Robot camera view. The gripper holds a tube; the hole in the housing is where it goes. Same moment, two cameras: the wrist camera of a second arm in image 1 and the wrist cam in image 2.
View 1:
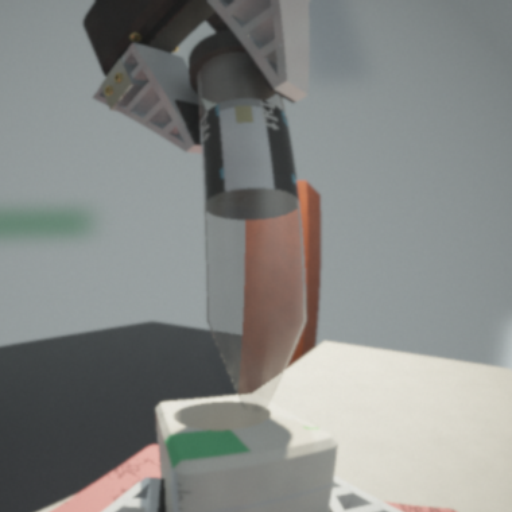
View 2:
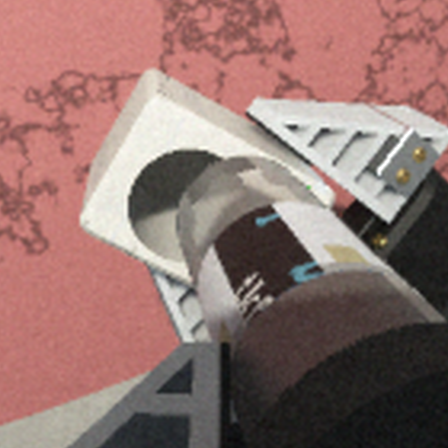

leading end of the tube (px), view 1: [255, 407]
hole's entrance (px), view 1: [222, 413]
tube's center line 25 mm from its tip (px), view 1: [256, 323]
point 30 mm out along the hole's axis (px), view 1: [219, 315]
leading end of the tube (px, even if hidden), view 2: [223, 187]
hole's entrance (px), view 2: [188, 207]
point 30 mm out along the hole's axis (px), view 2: [199, 250]
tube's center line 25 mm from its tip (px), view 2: [243, 219]
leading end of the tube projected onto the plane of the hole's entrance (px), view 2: [222, 185]
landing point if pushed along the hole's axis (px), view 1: [255, 414]
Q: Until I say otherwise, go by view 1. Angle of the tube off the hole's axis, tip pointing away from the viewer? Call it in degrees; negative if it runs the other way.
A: 1
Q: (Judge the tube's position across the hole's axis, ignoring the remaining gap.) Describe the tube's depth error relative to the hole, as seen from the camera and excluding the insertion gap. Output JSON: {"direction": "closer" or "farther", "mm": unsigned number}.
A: {"direction": "closer", "mm": 1.4}
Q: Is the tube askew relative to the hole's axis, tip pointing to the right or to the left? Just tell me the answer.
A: left
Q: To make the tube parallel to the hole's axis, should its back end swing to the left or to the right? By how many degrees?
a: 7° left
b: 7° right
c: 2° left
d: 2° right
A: c
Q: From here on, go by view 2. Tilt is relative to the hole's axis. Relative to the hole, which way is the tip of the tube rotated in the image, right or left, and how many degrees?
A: Left, 2 degrees
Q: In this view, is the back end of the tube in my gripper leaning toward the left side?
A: No
